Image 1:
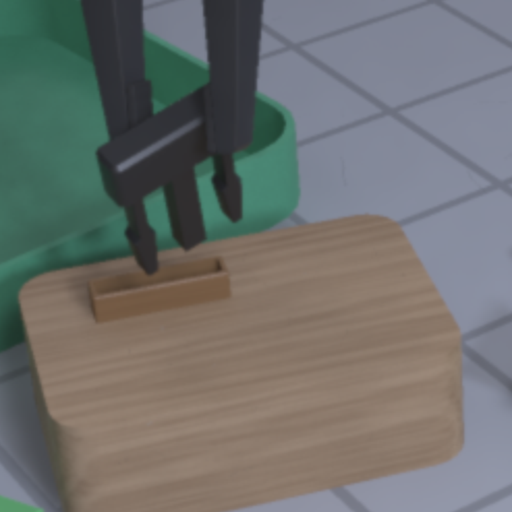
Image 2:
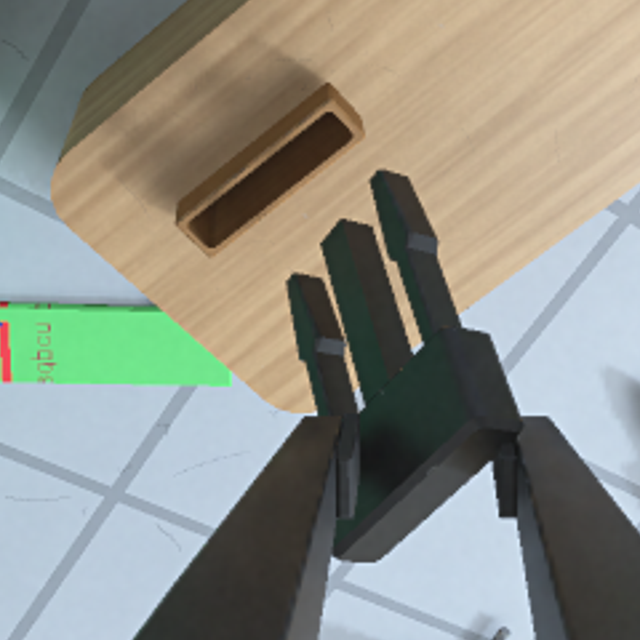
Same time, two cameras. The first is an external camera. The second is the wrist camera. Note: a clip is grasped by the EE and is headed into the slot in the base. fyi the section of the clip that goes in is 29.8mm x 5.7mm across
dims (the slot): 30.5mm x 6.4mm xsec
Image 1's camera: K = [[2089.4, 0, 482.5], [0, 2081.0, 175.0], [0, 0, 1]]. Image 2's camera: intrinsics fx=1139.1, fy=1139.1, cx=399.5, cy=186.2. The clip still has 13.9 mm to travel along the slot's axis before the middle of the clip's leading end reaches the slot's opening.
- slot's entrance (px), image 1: [158, 276]
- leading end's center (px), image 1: [190, 239]
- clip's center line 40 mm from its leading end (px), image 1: [169, 134]
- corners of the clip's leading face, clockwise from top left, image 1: [135, 261], [229, 202], [243, 217], [148, 277]
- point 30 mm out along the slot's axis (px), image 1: [145, 168]
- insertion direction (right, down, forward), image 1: [0.02, 0.86, 0.50]
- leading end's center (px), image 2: [345, 232]
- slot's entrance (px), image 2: [269, 181]
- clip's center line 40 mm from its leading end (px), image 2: [415, 468]
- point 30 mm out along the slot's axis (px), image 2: [271, 279]
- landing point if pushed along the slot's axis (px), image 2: [339, 190]
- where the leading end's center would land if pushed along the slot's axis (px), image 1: [195, 288]
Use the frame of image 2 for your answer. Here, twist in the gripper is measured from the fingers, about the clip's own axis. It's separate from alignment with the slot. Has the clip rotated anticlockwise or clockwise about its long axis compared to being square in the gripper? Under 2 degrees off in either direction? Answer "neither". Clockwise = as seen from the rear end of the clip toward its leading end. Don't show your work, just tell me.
clockwise
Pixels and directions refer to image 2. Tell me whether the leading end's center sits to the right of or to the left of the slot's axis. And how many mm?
right, 10.9 mm
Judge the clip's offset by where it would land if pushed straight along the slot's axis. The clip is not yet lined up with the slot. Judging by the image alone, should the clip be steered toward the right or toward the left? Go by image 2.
Toward the left
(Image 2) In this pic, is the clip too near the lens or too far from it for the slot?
Too far
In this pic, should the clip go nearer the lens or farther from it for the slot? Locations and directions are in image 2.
Nearer
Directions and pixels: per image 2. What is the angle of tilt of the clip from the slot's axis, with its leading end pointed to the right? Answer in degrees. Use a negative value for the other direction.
-8
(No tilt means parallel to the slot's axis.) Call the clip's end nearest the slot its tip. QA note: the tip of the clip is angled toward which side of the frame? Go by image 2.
Left
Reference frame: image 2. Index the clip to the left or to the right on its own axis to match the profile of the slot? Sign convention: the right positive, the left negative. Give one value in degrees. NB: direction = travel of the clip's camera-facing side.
21
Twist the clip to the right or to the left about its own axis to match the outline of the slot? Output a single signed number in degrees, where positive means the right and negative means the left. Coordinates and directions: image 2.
21
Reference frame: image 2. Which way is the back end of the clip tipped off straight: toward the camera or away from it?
The back end is tipped away from the camera.
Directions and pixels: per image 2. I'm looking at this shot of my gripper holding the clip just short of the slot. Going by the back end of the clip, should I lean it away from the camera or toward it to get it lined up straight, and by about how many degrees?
Toward the camera, 21°
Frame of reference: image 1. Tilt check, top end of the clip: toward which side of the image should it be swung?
Right
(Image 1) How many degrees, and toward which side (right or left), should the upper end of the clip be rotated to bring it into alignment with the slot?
3° to the right
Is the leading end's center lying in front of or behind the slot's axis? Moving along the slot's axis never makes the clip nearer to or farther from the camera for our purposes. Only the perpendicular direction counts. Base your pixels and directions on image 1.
in front
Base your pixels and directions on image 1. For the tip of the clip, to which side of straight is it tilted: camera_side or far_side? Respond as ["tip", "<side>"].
["tip", "far_side"]
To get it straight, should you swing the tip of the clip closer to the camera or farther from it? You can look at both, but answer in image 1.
closer
